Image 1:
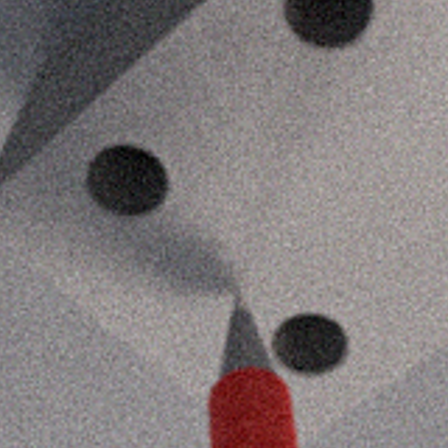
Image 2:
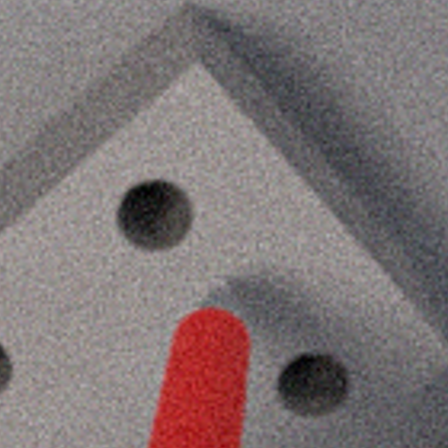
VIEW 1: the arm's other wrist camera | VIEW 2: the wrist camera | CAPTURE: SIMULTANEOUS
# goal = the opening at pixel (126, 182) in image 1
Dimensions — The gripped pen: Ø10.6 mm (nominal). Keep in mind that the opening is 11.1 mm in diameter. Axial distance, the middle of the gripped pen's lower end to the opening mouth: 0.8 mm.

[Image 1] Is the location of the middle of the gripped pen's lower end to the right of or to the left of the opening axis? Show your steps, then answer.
Leading end at [238, 293], opening at [126, 182]
Gap along the axis ≈ 0.8 mm
Pushed straight in, it lands at [239, 290]
Its miss has a component of 129.5 px right
Scale that way ≈ 7.19 px/mm
Offset = 129.5 / 7.19 = 18.0 mm
Answer: Right
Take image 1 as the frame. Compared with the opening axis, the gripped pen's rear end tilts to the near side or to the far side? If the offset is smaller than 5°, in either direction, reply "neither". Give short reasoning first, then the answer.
If it were straight, the gripped pen would be seen about 34° from end-on
It's seen about 33° from end-on
Its rear end leans 34 - 33 = 1° to the near side, so its leading end points to the far side
Answer: neither
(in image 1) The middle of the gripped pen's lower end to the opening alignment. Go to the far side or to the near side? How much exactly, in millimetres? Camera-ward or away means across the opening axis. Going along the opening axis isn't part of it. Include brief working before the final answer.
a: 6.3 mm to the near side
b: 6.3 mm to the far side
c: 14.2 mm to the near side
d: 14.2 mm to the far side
Image 1: leading end at [238, 293], opening at [126, 182]
Image 2: leading end at [221, 280], opening at [313, 387]
Let g be the gap along the axis, d the offset away from image 1's camera, and s the offset to the right in image 1
s ≈ 18.0 mm
In image 1 it looks 11.1 mm out along the axis: 0.49 g + 0.87 d - 0.09 s = 11.1
In image 2 it looks -18.8 mm out along the axis: 0.43 g - 0.8 d - 0.43 s = -18.8
Solving: g = 0.7 mm, d = 14.2 mm
Answer: c
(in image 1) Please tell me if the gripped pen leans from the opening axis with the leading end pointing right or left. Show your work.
Leading end at [238, 293]
30 mm back along its center line: [252, 427]
If it were straight, that would be at [225, 428]
The difference has a component of 25.7 px right
At about 8.16 px/mm, that's 25.7 / 8.16 = 3.1 mm
Its rear end leans asin(3.1 / 30) = 6° that way, so its leading end points left
Answer: Left
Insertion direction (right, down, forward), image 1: [0.02, -0.52, 0.85]
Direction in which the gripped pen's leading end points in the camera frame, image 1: [-0.09, -0.52, 0.85]
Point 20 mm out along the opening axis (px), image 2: [328, 445]
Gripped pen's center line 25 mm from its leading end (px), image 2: [211, 345]
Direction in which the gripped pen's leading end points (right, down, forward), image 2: [0.11, -0.37, 0.92]
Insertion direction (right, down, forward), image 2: [0.00, -0.37, 0.93]
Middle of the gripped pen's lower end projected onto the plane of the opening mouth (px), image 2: [221, 279]
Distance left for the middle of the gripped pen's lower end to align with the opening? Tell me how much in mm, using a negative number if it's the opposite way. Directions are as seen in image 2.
-10.2
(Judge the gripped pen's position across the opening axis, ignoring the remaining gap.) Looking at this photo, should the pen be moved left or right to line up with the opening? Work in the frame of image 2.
It should be moved right.
